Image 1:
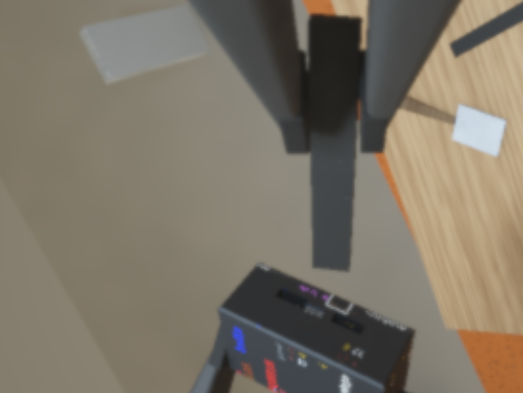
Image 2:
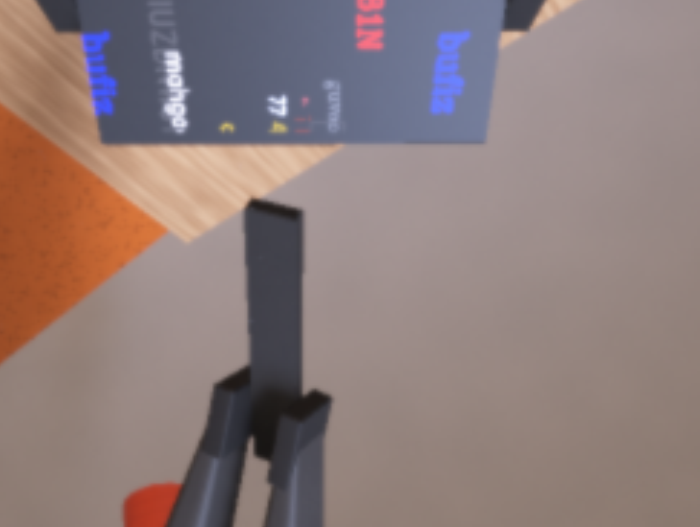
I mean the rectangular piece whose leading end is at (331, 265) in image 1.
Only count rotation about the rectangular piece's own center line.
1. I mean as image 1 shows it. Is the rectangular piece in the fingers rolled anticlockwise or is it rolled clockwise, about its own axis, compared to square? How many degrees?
Clockwise, 8°
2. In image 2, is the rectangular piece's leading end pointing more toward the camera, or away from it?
Toward
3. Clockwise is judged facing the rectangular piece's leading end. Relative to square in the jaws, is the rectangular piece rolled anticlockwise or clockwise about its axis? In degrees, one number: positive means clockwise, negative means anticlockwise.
-8
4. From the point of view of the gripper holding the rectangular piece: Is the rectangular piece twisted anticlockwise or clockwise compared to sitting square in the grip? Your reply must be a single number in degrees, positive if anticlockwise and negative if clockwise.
-8
